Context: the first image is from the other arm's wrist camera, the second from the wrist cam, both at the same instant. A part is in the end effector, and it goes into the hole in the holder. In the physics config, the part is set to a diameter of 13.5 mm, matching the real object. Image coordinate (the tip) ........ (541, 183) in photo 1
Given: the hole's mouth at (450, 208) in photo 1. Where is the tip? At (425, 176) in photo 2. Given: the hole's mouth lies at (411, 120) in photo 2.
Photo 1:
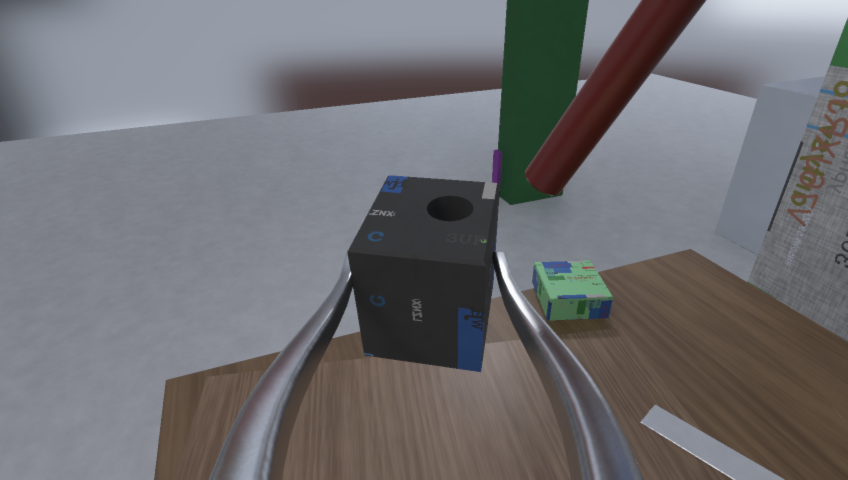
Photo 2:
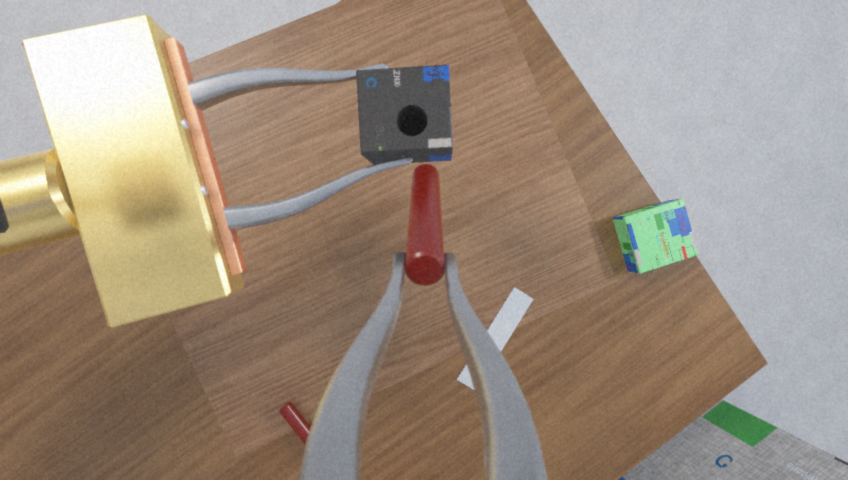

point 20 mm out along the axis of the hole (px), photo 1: (449, 155)
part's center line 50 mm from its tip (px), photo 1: (642, 42)
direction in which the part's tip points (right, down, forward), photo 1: [-0.39, 0.68, 0.61]
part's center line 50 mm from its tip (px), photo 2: (425, 218)
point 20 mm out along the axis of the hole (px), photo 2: (409, 111)
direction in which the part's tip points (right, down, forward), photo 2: [0.01, -0.47, 0.88]
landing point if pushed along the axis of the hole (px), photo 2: (426, 177)
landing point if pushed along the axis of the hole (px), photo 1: (538, 205)

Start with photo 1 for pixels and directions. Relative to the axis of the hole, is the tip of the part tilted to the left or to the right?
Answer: left

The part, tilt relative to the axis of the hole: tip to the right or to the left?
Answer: left

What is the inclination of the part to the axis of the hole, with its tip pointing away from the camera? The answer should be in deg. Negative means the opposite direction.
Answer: 1.3

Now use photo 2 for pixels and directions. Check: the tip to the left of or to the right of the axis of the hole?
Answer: right

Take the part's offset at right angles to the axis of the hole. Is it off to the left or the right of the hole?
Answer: right

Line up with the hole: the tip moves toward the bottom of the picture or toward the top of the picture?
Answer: up

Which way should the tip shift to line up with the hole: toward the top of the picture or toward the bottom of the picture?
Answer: up
